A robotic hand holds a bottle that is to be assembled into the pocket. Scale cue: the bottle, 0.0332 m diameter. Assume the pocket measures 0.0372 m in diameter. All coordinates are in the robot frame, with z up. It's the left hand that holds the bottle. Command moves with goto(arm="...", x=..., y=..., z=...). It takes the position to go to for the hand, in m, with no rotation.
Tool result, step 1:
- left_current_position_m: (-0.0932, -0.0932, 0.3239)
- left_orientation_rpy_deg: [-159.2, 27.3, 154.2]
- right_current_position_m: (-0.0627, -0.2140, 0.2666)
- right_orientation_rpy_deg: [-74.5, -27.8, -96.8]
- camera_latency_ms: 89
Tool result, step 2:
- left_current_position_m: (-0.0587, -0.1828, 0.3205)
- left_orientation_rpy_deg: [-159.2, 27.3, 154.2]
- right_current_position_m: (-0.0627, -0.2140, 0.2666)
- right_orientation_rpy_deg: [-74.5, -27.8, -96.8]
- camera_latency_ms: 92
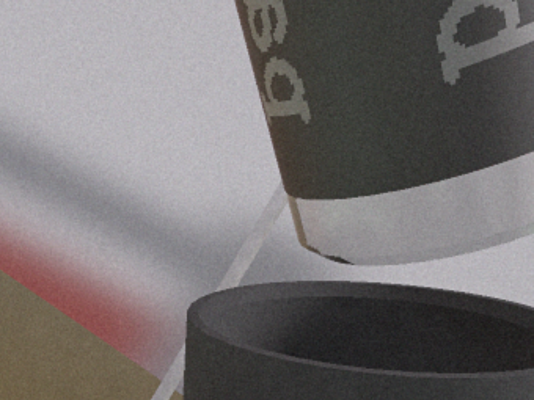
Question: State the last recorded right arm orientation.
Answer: [-74.5, -27.8, -96.8]
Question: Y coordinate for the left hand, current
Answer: -0.1828 m
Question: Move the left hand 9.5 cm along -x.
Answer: goto(arm="left", x=-0.1537, y=-0.1828, z=0.3205)
